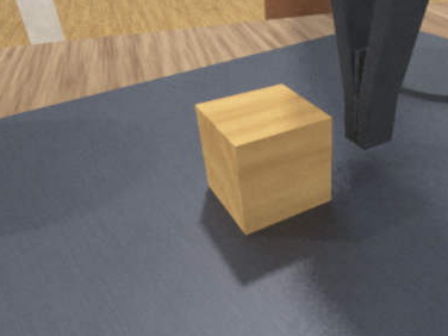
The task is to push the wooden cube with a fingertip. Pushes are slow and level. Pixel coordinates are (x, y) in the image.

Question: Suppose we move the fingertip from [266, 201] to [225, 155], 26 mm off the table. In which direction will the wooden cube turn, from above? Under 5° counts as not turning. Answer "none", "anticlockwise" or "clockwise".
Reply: clockwise
